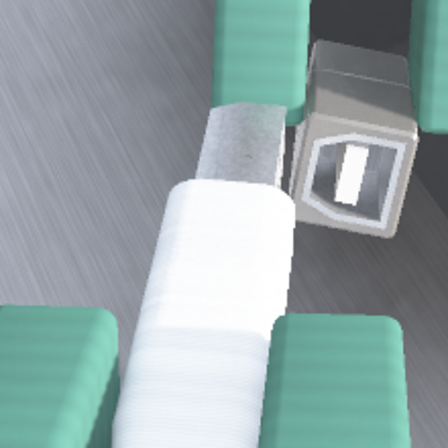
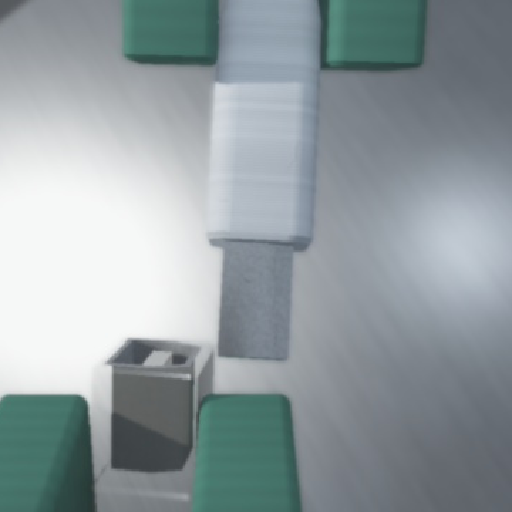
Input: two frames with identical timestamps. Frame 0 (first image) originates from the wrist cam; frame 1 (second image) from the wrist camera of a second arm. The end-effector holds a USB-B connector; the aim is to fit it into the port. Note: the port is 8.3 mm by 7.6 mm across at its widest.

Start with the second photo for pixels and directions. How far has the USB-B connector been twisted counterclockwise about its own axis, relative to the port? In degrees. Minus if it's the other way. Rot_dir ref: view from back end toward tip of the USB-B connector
7
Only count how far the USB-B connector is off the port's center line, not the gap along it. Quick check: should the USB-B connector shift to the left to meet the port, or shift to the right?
It should shift to the left.
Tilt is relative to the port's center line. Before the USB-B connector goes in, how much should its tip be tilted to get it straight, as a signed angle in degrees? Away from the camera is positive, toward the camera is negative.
+18°
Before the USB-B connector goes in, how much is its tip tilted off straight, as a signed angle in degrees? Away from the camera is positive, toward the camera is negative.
-18°
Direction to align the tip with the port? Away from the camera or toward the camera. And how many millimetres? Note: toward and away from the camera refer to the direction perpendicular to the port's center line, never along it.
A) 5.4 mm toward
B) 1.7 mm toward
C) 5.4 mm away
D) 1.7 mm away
C
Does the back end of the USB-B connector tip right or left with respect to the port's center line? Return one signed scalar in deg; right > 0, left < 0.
2
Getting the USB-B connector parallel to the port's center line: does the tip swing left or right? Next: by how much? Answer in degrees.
Right, 2°
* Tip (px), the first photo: [247, 131]
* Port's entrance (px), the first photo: [351, 178]
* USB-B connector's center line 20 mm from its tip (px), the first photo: [219, 287]
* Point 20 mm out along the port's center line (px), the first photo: [351, 280]
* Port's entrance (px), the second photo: [156, 353]
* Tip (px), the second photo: [252, 359]
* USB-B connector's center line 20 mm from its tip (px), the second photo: [262, 172]
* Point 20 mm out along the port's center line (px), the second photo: [158, 174]
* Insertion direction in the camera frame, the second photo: [-0.03, 0.99, 0.15]
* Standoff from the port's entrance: 1.3 mm
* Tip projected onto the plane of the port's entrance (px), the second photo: [252, 371]
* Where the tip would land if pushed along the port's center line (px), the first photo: [249, 126]
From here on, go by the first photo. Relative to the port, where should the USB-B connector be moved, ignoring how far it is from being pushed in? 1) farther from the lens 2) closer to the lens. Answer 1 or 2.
1
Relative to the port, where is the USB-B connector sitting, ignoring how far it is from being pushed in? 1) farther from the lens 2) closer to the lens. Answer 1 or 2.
2
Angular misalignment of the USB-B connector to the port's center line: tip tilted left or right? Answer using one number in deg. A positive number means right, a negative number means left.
1
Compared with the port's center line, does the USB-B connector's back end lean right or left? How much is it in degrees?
Left, 1°
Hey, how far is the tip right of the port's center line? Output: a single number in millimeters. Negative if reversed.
-10.8
